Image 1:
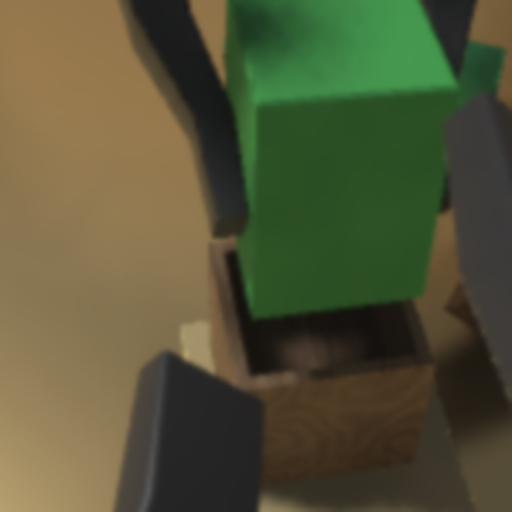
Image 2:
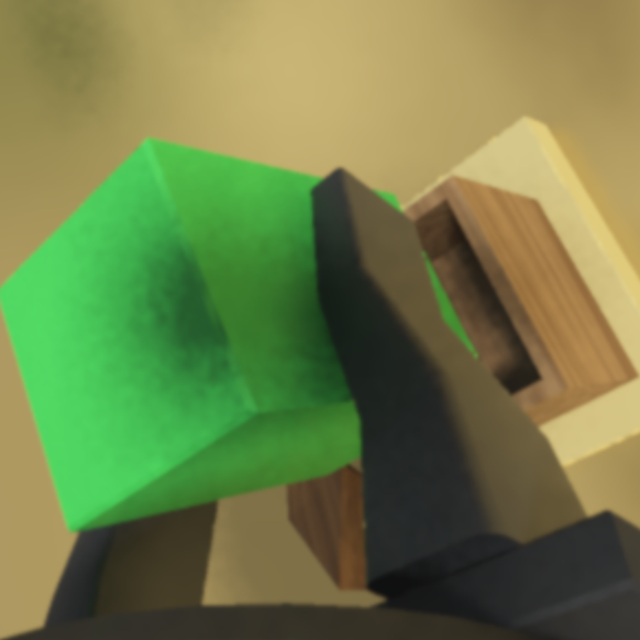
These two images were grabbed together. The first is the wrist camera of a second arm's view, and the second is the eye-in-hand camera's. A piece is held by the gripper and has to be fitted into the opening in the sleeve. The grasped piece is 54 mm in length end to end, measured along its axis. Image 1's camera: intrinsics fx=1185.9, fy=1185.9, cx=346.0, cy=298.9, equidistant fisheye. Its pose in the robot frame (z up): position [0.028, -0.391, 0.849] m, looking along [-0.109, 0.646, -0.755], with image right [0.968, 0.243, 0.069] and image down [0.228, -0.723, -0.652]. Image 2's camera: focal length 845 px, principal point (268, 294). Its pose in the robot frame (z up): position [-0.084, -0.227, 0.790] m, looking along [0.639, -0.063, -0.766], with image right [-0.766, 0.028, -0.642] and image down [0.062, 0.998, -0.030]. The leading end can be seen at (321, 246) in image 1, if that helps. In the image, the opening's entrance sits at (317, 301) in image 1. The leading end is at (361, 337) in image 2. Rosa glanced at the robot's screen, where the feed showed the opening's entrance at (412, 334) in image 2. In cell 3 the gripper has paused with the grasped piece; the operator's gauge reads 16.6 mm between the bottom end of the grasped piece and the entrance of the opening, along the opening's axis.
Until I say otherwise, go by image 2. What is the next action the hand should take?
It's lined up and straight, so push it straight in.
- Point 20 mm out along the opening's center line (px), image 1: (322, 236)
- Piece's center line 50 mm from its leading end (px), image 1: (336, 51)
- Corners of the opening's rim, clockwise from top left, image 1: (222, 250), (378, 232), (418, 354), (249, 377)
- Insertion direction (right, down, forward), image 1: [-0.07, 0.65, 0.76]
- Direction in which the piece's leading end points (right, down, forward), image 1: [-0.07, 0.65, 0.76]
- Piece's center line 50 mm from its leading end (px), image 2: (130, 341)
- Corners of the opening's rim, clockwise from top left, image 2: (306, 299), (446, 198), (543, 379), (380, 465)
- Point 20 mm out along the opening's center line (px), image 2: (349, 335)
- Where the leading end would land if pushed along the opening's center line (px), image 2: (413, 337)
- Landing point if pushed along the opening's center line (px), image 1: (317, 299)
